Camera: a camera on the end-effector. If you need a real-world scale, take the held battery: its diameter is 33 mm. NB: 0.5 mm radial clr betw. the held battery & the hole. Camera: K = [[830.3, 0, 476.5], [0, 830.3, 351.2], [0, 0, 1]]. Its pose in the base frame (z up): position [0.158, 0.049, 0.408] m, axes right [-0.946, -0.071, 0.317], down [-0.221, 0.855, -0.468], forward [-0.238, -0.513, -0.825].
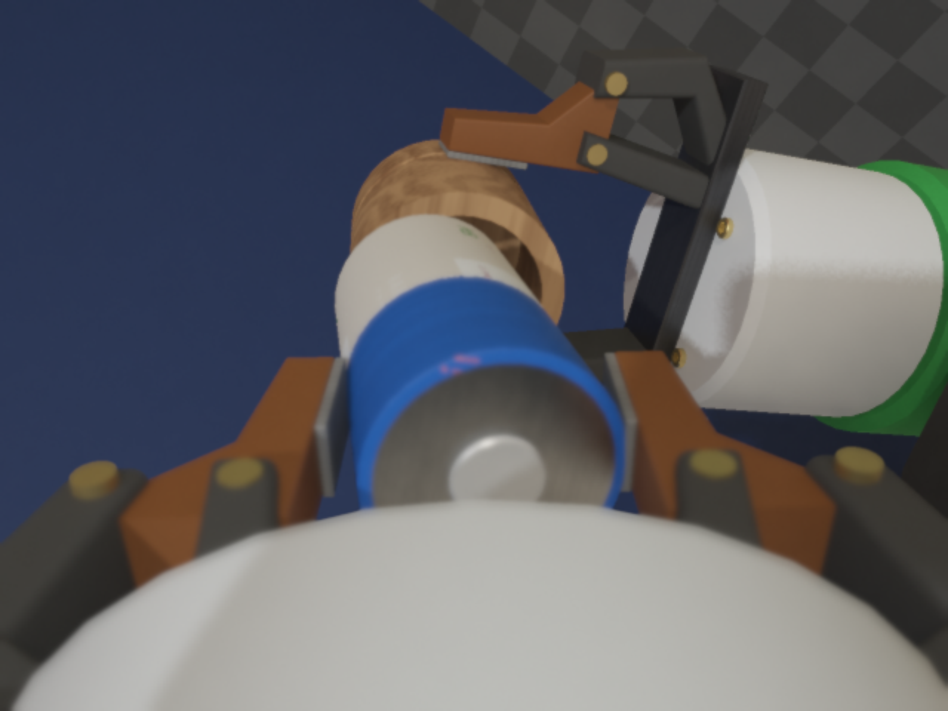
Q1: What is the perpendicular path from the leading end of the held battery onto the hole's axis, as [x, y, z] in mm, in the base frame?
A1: [-7.8, 0.9, -1.4]
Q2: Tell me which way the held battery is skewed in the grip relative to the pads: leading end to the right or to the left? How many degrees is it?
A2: left, 10.7 degrees
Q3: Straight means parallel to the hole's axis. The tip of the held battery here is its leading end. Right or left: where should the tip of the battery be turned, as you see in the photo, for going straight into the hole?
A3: right
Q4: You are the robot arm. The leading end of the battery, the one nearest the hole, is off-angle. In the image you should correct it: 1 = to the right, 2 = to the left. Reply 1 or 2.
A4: 1
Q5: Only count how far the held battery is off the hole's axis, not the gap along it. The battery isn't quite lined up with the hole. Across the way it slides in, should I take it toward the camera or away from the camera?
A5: away
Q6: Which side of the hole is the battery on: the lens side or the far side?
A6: the lens side
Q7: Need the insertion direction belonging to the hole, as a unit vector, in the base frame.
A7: [0.00, -0.84, -0.55]
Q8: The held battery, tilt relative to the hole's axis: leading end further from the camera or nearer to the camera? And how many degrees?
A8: further, 2.8 degrees
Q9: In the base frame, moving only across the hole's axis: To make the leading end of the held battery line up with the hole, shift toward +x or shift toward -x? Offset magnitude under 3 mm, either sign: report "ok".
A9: -x
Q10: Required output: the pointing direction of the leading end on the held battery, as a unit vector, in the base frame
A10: [0.06, -0.79, -0.62]
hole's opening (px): [457, 298]
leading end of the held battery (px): [425, 301]
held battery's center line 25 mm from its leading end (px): [447, 355]
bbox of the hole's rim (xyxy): [371, 215, 541, 373]
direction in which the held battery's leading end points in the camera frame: [-0.19, -0.40, 0.90]
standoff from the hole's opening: 9.8 mm
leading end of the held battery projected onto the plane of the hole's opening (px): [422, 281]
